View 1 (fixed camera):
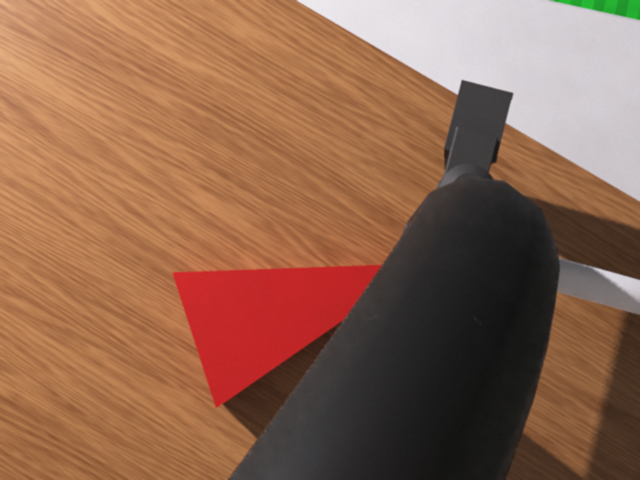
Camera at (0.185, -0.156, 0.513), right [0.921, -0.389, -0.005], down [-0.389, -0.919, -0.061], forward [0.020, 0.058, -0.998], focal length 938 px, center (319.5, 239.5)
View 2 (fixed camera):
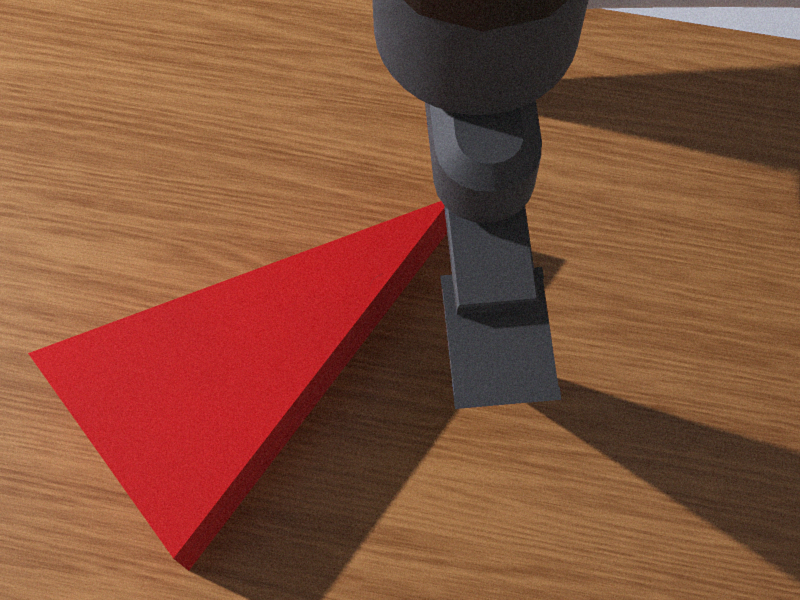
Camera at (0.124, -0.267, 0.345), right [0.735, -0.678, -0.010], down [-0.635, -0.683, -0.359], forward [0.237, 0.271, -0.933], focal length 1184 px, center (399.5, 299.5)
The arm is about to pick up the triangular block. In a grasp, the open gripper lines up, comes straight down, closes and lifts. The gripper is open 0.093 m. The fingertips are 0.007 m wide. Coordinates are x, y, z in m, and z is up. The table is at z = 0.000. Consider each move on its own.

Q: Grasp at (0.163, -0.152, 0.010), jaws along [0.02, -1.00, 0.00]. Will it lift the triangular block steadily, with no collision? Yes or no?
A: Yes

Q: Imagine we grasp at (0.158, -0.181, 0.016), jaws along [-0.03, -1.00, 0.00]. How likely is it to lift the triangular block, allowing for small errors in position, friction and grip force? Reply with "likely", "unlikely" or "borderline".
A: unlikely

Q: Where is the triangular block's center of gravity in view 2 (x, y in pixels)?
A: (228, 374)

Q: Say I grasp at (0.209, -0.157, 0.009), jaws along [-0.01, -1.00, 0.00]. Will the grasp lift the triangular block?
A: Yes.

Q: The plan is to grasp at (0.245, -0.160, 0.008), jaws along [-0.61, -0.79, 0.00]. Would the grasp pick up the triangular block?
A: No.

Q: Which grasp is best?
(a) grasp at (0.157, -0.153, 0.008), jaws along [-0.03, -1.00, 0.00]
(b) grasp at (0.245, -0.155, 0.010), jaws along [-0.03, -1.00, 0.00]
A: (a)

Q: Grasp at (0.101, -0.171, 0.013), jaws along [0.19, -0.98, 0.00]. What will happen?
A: The fingers miss it, and close on air.

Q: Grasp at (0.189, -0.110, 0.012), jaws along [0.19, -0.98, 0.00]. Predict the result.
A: A finger hits the triangular block on the way in.
